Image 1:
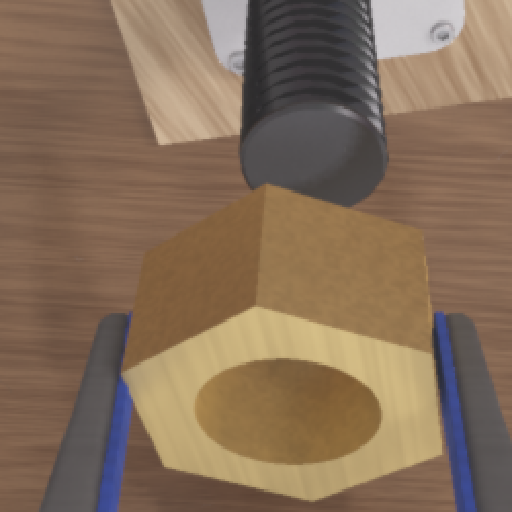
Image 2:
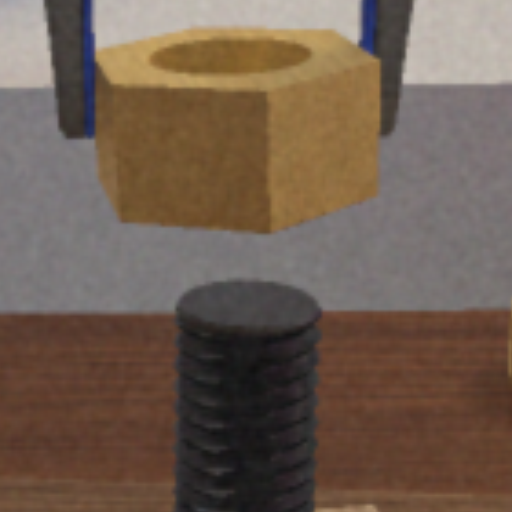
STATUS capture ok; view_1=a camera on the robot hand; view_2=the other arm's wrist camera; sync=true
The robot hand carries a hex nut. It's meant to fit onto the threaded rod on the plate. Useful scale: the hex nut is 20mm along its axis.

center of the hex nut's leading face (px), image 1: [293, 292]
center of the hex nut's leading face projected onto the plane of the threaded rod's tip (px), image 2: [231, 316]

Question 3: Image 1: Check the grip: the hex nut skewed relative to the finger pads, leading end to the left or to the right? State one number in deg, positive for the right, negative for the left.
3
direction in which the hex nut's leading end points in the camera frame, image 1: [0.05, -0.68, 0.73]
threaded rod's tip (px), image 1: [313, 164]
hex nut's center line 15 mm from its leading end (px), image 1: [289, 379]

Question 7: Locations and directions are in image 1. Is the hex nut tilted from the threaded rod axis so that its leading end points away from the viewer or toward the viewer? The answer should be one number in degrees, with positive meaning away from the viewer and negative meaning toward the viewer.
-2

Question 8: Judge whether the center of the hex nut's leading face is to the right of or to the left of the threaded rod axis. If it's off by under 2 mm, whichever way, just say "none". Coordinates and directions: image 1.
left

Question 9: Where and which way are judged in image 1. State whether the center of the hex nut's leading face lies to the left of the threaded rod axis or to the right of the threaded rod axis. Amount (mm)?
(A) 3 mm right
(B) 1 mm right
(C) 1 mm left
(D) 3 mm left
D
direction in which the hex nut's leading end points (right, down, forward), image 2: [0.06, 0.94, 0.33]
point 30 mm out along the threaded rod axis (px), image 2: [251, 119]

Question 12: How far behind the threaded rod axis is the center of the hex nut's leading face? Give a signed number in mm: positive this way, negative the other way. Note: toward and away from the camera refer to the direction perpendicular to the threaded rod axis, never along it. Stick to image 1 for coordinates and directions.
6

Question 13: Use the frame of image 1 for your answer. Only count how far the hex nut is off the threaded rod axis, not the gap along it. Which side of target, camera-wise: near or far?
Far.
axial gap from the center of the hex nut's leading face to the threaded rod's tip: 21 mm

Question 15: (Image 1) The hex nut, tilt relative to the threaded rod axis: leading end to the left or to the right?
right
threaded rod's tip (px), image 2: [248, 302]
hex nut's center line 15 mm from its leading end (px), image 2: [230, 91]
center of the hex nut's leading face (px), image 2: [233, 187]
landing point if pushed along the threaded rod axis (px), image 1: [293, 194]

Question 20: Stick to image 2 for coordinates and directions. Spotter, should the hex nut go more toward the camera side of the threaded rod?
No

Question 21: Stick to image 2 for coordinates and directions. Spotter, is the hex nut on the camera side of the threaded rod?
Yes
